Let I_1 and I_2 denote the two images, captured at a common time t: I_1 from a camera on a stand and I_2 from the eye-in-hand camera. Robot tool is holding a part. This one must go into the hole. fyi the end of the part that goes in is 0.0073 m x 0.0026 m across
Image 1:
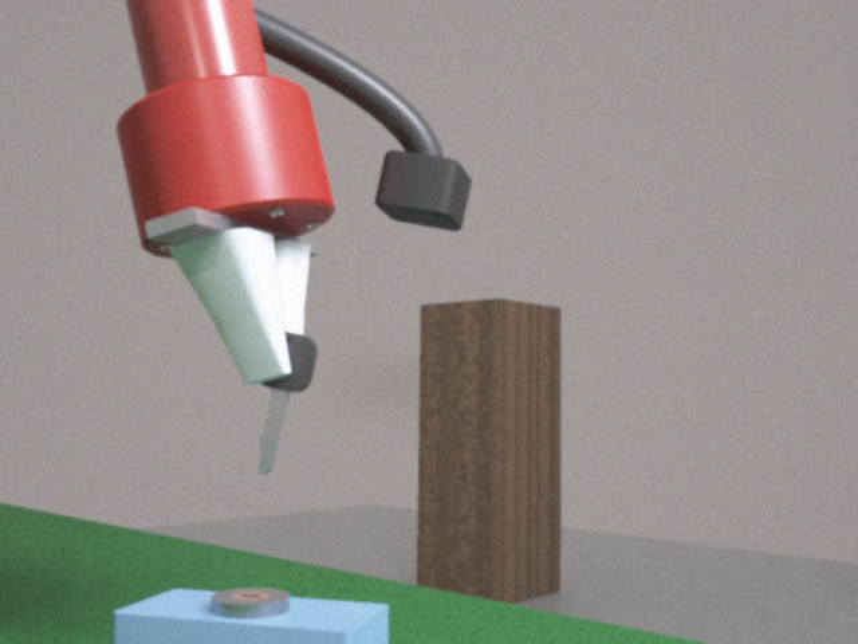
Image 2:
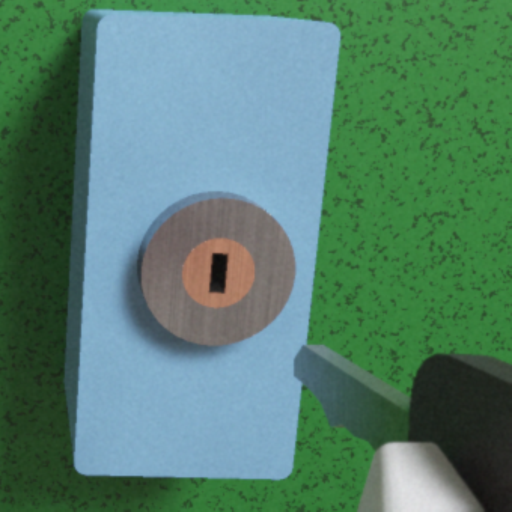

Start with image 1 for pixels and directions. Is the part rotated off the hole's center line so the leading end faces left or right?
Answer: left
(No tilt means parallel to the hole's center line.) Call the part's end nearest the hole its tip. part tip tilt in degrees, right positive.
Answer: -11
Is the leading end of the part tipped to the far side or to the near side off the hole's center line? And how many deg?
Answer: far side, 5 degrees
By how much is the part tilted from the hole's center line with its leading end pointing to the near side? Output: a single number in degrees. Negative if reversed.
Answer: -5
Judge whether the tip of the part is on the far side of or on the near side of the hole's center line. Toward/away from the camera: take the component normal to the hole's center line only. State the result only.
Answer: near side
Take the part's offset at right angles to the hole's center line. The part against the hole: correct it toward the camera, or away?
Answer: away
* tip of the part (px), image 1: (261, 474)
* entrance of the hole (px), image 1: (250, 595)
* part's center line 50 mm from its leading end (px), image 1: (290, 340)
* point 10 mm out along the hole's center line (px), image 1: (251, 567)
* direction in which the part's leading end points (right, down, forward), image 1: [-0.21, 0.98, -0.04]
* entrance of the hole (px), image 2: (218, 273)
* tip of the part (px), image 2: (303, 367)
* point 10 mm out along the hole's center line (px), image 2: (232, 293)
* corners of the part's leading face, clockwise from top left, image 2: (293, 358), (314, 359), (313, 376), (293, 375)
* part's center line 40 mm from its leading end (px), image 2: (481, 496)
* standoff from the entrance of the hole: 43.7 mm
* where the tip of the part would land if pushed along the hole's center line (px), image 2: (220, 257)
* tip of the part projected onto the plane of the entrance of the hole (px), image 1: (257, 596)
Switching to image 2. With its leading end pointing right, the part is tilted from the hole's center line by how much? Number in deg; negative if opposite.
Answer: 0
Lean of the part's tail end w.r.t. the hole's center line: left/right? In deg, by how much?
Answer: 0 degrees
